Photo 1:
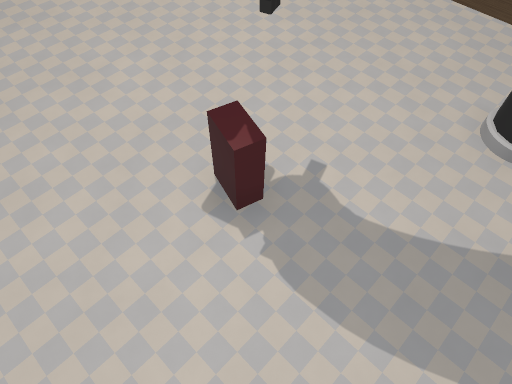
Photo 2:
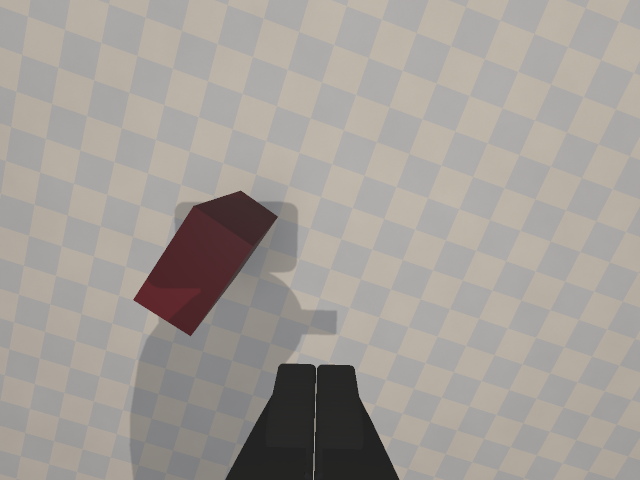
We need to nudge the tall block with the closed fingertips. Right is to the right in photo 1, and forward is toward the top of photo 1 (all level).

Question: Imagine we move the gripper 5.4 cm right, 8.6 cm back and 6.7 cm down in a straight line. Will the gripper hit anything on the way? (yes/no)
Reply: no
